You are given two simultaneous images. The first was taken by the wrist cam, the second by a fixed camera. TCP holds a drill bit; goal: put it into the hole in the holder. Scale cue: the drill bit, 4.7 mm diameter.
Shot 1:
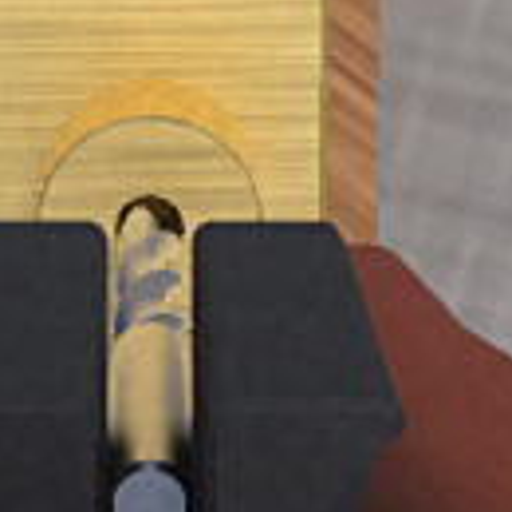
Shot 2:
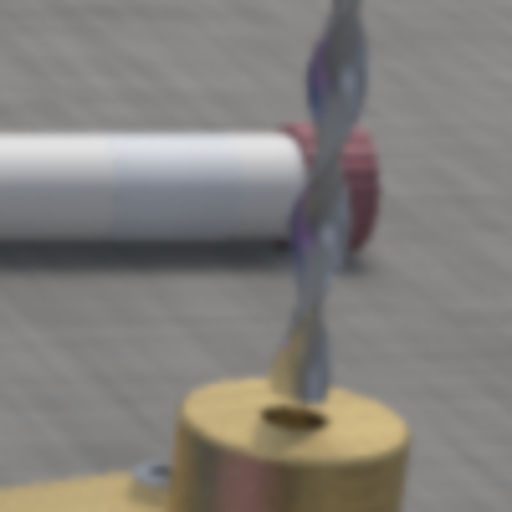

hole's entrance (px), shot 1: (149, 229)
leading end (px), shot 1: (149, 234)
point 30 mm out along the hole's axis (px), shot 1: (149, 329)
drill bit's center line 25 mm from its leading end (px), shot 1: (149, 317)
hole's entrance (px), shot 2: (294, 417)
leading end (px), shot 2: (297, 397)
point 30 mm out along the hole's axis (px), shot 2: (341, 40)
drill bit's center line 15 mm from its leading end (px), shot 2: (320, 210)
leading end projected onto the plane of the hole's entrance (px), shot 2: (295, 417)
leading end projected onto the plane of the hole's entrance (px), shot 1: (149, 229)
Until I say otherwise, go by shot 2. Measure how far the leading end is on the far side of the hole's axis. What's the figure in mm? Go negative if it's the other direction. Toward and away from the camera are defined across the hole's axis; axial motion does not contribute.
0.0
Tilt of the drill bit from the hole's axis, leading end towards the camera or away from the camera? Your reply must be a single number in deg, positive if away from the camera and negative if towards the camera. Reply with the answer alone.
0
